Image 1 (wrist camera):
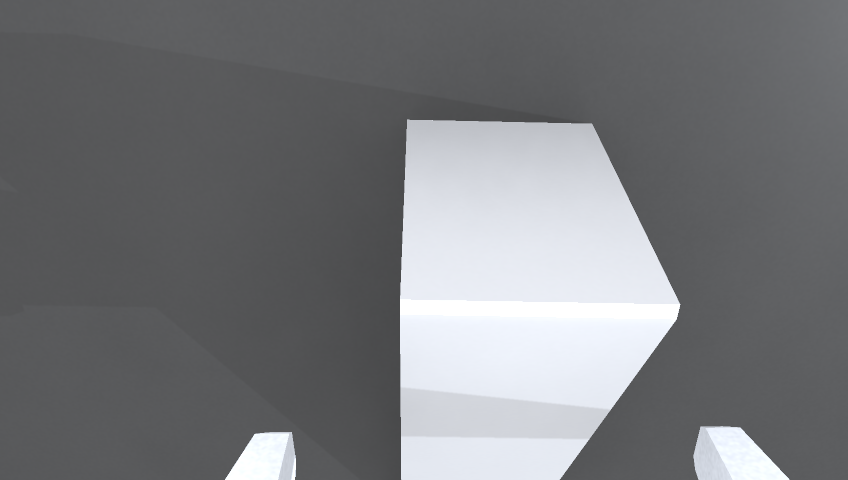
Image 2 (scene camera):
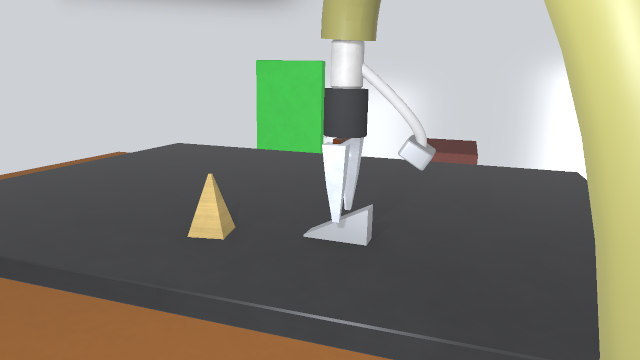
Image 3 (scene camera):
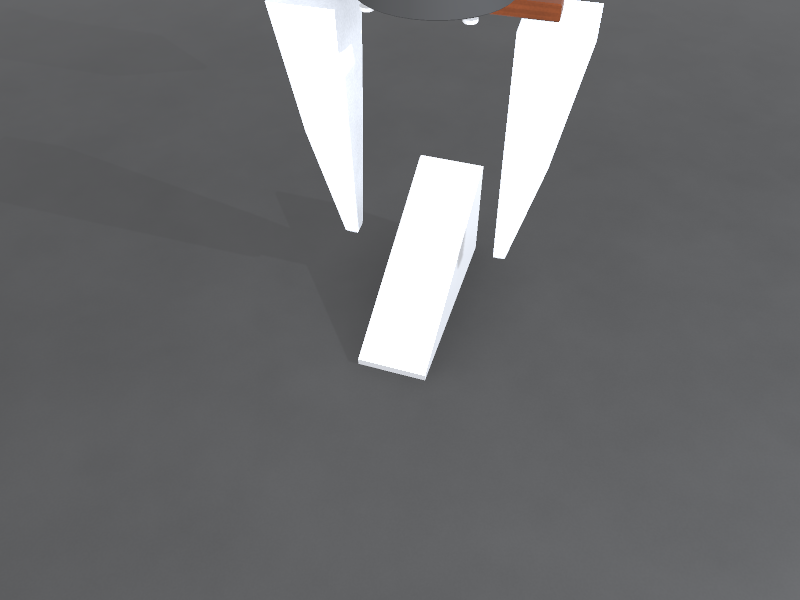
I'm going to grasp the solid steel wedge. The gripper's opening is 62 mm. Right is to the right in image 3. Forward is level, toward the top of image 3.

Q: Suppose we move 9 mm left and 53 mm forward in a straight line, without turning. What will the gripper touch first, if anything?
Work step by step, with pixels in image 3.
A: Path of the gripper's tip: (425, 240) to (404, 172)
Height above the table: 32 mm to 32 mm
After 33 mm, a finger hits the solid steel wedge at (481, 171).
Answer: The solid steel wedge
